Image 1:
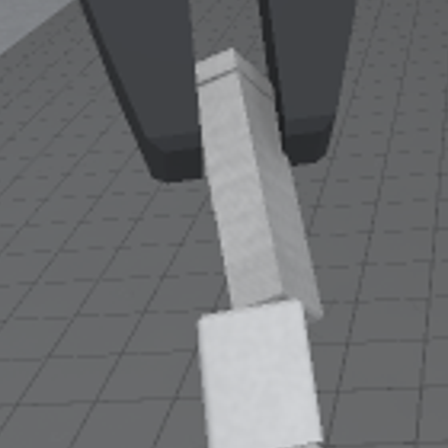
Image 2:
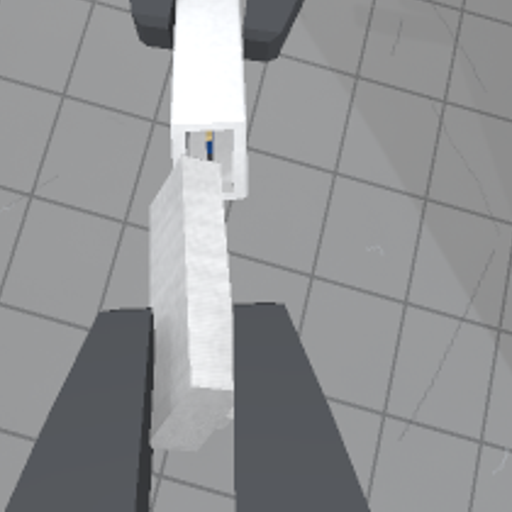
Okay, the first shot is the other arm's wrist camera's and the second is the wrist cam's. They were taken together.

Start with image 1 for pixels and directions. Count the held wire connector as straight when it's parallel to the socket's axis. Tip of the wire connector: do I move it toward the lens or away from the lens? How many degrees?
Away from the lens, 5°

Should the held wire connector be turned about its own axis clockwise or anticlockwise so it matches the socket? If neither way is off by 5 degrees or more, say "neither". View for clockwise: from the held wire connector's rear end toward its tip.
Anticlockwise

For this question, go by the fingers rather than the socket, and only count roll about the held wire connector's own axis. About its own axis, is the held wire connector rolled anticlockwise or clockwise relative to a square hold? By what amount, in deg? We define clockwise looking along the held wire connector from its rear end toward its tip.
25 degrees clockwise

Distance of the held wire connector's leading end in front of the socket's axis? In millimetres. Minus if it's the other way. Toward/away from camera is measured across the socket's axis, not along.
-2

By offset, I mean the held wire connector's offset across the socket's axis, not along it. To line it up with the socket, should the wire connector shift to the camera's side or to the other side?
the camera's side

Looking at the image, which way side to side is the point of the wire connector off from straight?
Right

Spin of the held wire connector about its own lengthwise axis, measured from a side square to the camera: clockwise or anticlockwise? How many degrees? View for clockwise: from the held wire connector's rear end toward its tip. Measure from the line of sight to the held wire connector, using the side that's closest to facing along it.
20 degrees clockwise

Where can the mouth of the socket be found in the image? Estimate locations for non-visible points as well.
(248, 325)

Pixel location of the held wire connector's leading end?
(280, 317)

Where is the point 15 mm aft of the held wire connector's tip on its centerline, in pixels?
(247, 153)

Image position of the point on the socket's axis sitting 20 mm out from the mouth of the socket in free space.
(219, 96)

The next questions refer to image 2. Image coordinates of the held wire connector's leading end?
(184, 182)

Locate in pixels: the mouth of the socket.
(209, 162)

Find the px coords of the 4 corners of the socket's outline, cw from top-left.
(185, 131), (232, 129), (233, 192), (188, 194)

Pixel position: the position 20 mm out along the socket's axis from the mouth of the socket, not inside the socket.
(210, 349)

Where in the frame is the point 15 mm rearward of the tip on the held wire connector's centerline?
(190, 325)

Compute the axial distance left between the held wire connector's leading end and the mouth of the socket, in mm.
1

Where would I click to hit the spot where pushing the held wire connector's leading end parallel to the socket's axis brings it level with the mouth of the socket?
(184, 177)

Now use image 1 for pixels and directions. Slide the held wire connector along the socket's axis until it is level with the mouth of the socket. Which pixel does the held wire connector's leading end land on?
(281, 324)

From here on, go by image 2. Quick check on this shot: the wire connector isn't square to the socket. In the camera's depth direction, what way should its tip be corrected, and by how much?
Away from the camera, 5°

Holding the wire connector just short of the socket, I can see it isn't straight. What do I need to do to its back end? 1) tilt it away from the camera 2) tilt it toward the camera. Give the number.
2
